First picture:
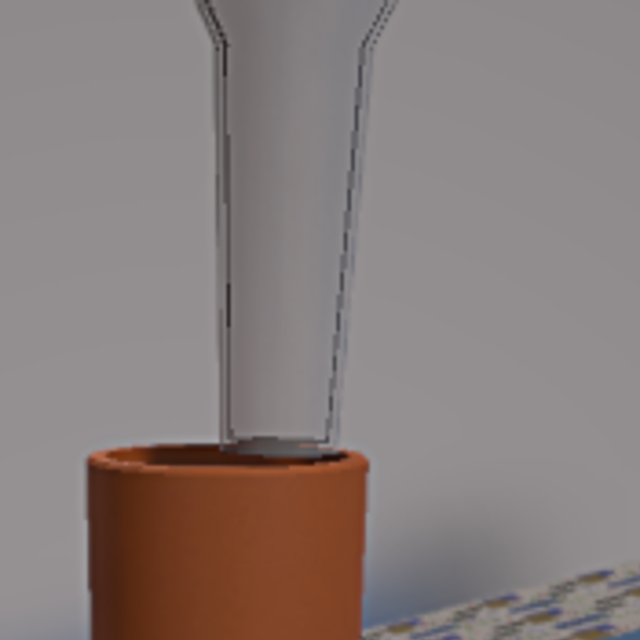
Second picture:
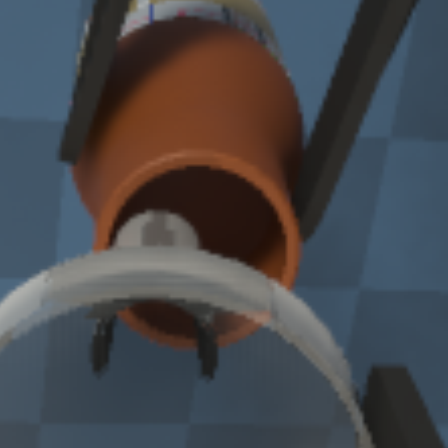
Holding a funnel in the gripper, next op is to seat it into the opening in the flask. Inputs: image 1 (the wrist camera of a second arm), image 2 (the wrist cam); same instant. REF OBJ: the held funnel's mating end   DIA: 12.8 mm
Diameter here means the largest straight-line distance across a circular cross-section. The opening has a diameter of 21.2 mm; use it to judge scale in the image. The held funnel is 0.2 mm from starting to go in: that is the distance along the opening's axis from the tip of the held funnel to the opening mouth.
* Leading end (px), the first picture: (278, 450)
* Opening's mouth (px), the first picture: (226, 454)
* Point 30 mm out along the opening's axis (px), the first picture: (230, 61)
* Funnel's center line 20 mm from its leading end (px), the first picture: (288, 198)
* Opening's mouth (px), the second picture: (197, 254)
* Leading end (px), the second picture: (157, 253)
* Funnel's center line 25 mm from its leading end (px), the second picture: (155, 331)
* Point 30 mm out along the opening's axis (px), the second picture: (206, 350)
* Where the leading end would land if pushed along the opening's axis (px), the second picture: (157, 253)
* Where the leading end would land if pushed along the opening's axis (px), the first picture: (278, 453)
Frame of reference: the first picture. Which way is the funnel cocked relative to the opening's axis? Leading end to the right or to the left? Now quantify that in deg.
1° left
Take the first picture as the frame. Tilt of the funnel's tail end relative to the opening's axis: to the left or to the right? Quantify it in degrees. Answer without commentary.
1° right
